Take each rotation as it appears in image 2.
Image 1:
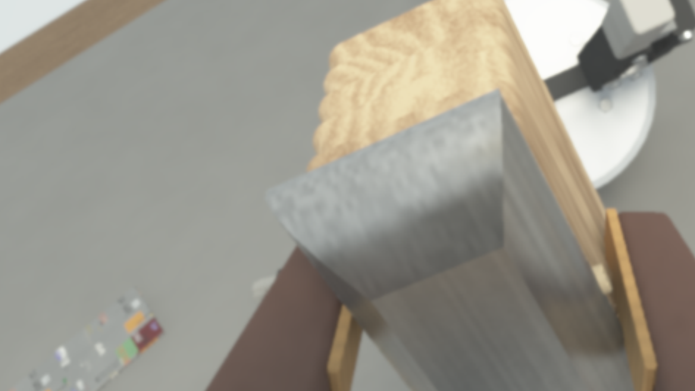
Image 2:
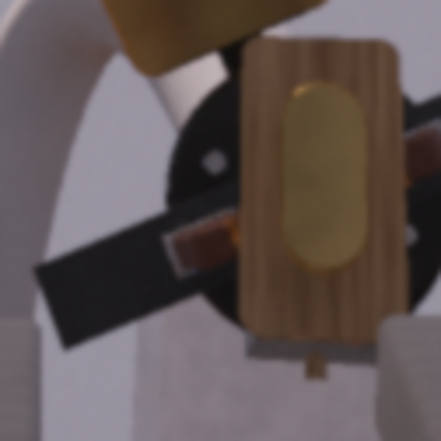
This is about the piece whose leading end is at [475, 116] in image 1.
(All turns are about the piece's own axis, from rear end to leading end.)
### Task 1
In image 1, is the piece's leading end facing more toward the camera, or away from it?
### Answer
away
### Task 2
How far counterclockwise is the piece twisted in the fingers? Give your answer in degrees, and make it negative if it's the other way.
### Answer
-24
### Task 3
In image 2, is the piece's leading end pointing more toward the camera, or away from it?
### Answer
toward
